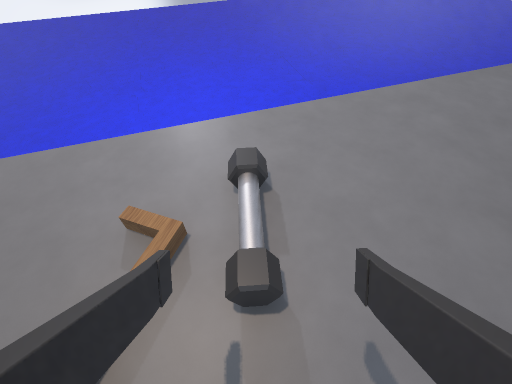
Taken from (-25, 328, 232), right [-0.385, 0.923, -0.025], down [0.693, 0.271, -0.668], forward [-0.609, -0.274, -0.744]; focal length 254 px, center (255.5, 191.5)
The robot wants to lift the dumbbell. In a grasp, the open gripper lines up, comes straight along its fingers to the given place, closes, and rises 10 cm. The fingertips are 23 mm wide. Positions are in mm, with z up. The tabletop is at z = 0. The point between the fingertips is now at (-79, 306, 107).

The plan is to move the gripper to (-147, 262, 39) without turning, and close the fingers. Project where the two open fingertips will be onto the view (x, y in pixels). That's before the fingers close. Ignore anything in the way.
(195, 220) and (297, 219)

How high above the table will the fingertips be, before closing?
39 mm

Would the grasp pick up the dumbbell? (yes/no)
no
